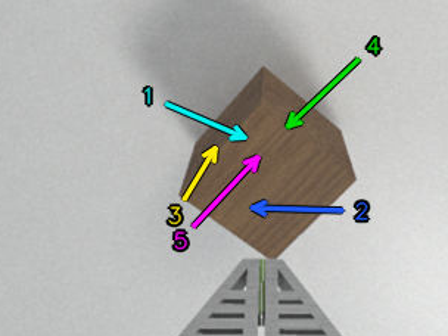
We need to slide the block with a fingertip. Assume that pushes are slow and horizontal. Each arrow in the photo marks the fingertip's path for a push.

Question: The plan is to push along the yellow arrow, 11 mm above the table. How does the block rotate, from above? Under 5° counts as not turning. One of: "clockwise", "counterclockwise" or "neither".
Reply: clockwise
